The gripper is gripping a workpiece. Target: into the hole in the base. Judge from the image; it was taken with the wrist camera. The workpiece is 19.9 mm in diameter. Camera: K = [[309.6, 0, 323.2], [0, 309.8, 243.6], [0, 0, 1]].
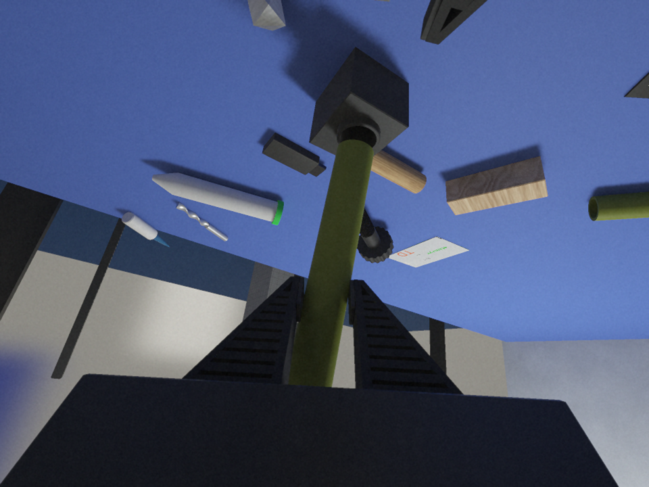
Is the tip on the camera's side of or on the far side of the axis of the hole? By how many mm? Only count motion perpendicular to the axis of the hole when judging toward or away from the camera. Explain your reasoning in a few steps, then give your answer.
Tip at (355, 151), hole at (358, 139)
Gap along the axis ≈ 8.5 mm
Pushed straight in, it lands at (356, 139)
Its miss has a component of 0.3 px towards the camera
Scale that way ≈ 1.31 px/mm
Offset = 0.3 / 1.31 = 0.2 mm
Answer: 0.2 mm to the camera's side
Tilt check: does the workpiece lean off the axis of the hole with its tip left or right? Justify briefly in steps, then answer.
Tip at (355, 151)
50 mm back along its center line: (337, 238)
If it were straight, that would be at (347, 235)
The difference has a component of 9.9 px left
At about 2.1 px/mm, that's 9.9 / 2.1 = 4.7 mm
Its back end leans asin(4.7 / 50) = 5° that way, so its tip points right
Answer: Right
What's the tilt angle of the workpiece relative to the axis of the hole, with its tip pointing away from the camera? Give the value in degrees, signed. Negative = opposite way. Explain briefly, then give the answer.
If it were straight, the workpiece would be seen about 49° from end-on
It's seen about 55° from end-on
Its back end leans 55 - 49 = 6° away from the camera, so its tip points towards the camera
Answer: -6
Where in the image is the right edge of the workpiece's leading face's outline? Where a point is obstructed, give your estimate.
(373, 154)
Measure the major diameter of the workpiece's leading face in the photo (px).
37
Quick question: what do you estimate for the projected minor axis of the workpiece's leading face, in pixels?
22
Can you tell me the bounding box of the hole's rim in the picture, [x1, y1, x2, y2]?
[339, 125, 376, 152]
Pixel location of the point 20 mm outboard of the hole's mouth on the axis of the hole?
(355, 169)
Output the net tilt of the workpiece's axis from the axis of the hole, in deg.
8
